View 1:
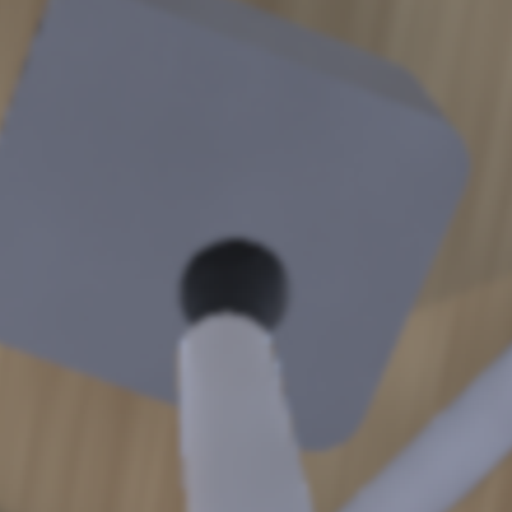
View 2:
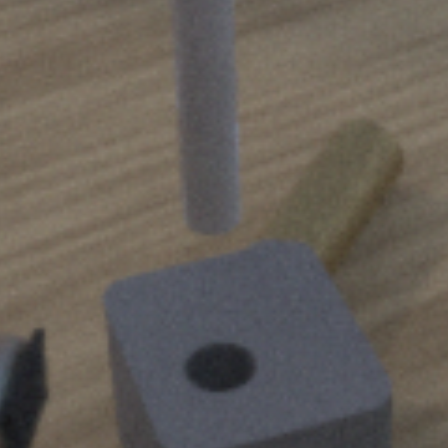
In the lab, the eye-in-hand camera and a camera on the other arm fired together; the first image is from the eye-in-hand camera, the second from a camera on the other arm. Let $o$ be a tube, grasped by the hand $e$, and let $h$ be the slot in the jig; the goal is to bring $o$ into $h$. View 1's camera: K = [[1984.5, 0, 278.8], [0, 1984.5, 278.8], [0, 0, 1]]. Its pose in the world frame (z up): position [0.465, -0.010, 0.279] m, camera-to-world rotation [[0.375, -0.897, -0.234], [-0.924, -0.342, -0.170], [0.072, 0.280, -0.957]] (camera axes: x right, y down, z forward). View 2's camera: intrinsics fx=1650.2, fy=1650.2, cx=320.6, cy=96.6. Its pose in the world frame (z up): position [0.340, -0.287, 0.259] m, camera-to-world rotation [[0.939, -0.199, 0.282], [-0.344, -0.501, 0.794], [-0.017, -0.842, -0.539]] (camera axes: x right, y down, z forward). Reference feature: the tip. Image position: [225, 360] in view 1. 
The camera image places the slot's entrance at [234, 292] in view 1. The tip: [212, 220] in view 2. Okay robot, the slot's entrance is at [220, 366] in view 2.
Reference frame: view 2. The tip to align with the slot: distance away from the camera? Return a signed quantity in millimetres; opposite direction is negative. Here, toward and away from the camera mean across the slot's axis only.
-3
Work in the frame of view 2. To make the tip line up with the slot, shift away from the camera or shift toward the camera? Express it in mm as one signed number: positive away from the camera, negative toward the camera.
-3
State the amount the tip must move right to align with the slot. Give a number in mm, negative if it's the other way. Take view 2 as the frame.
0
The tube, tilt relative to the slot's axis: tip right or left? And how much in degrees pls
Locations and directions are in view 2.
Left, 1°
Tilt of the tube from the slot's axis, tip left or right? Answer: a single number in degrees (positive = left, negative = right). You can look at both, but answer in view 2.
1
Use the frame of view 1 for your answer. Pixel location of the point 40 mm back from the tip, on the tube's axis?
[246, 493]
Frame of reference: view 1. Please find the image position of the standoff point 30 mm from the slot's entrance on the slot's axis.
[248, 368]
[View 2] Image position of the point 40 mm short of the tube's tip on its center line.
[203, 35]
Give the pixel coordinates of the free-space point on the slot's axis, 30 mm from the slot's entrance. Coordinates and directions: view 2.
[212, 246]
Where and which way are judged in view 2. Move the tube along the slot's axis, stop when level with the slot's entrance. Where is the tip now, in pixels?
[220, 355]
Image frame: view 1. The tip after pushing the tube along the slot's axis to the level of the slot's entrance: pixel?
[213, 275]
